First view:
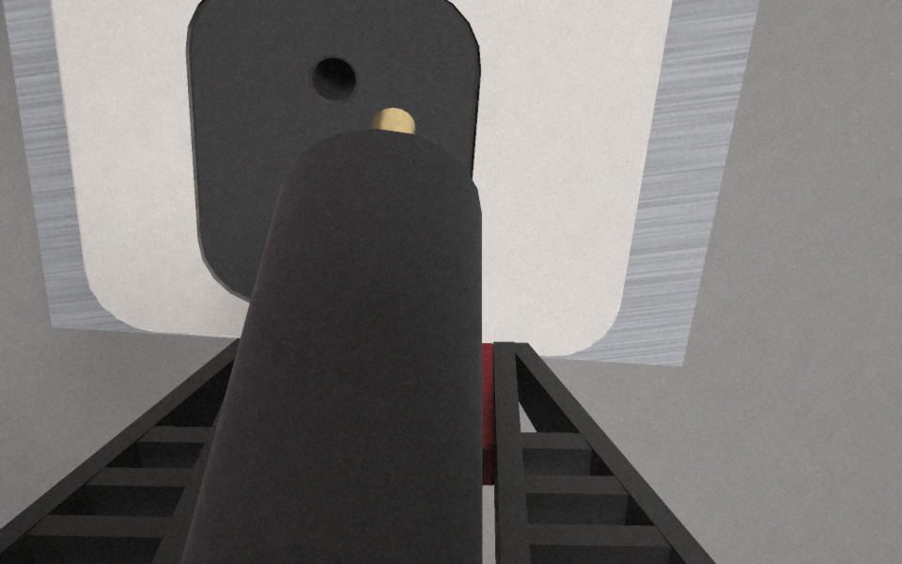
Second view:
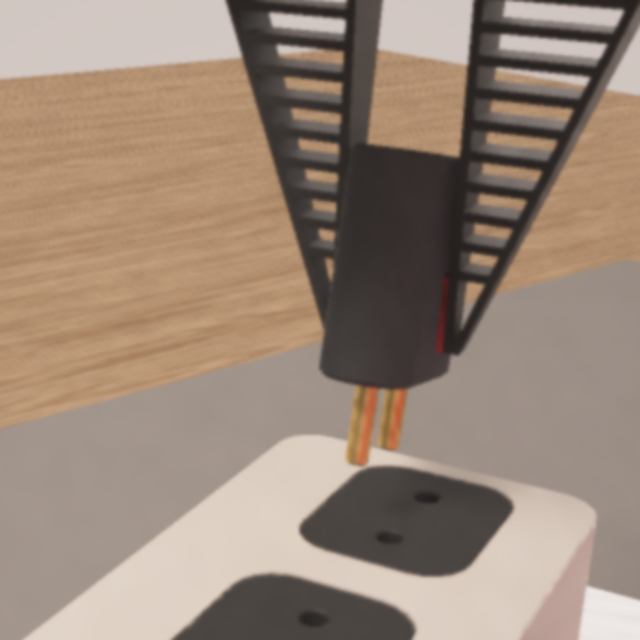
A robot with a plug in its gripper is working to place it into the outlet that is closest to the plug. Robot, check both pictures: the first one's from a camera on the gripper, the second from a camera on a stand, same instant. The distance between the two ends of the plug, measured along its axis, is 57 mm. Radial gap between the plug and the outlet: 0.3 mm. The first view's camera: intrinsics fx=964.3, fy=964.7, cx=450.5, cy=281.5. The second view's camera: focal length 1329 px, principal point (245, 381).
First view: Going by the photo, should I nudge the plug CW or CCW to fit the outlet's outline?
Nudge it 4° CW.

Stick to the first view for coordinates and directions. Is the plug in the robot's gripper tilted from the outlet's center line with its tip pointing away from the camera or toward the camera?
Toward

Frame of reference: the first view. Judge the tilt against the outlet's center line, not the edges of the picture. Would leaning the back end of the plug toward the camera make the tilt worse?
No

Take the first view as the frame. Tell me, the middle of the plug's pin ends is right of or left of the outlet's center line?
Right

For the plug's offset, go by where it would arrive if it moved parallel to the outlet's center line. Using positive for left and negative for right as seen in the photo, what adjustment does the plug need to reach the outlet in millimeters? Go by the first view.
+8 mm

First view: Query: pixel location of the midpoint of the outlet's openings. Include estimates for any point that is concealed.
(333, 159)

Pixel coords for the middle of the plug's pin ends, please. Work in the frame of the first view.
(397, 199)

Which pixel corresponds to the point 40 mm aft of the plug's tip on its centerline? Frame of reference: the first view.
(364, 508)

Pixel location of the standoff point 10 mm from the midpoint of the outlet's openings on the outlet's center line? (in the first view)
(321, 192)

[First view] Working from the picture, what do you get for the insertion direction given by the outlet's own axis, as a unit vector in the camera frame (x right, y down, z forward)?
[0.01, -0.47, 0.88]

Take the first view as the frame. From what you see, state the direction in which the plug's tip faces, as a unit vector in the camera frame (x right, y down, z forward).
[0.02, -0.66, 0.75]

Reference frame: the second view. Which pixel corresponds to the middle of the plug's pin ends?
(372, 456)

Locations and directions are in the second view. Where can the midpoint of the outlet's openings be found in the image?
(408, 516)

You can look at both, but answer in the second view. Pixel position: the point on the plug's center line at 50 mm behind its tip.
(413, 192)

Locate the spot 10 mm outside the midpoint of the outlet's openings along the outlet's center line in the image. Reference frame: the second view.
(412, 468)

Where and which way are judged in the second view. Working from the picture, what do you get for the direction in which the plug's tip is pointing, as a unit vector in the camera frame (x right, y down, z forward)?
[-0.14, 0.98, 0.17]

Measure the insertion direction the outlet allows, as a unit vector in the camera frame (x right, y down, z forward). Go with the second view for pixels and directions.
[-0.03, 0.93, 0.37]

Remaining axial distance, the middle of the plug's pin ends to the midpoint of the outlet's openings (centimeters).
1.1 cm

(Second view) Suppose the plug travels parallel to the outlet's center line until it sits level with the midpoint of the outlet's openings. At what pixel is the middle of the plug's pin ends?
(368, 505)

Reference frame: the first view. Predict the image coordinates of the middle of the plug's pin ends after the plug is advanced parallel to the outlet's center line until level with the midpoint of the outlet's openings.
(403, 164)

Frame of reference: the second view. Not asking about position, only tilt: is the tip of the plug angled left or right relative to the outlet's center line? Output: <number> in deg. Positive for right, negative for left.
-4

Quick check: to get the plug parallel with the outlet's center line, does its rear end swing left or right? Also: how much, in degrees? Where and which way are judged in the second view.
Left, 4°
